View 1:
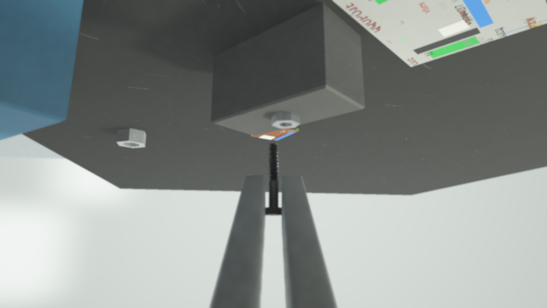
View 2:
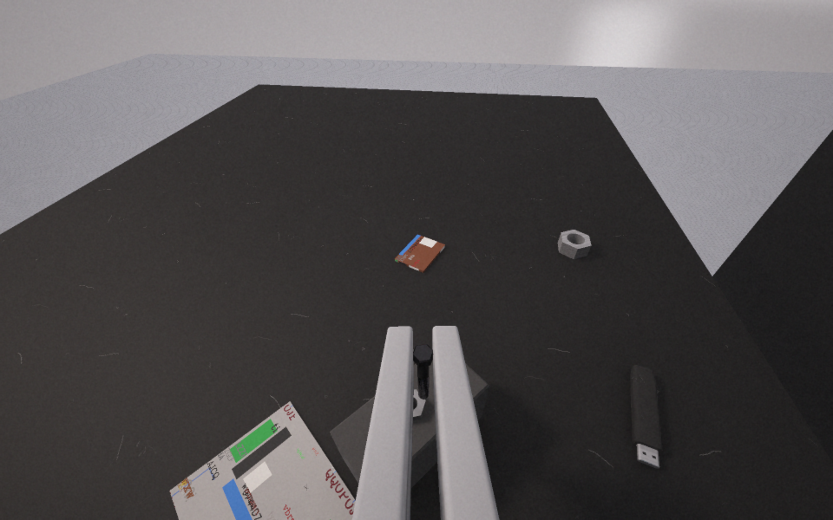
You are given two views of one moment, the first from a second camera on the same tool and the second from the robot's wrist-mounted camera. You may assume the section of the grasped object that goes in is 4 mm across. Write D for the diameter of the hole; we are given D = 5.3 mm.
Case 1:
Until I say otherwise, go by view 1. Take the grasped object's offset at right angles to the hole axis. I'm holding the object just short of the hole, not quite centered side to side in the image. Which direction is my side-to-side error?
Leftward.
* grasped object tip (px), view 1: (273, 144)
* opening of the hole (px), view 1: (285, 124)
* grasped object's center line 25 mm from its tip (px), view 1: (273, 206)
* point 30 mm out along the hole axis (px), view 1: (286, 197)
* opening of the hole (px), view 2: (410, 403)
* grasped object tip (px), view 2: (423, 394)
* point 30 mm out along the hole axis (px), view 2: (407, 362)
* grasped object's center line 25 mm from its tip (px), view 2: (423, 358)
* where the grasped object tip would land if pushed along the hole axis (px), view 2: (423, 404)
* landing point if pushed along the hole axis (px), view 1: (273, 124)
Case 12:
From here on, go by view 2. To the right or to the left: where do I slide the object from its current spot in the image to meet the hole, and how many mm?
To the left, 4.9 mm
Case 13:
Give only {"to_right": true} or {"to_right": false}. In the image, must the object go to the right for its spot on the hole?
{"to_right": false}
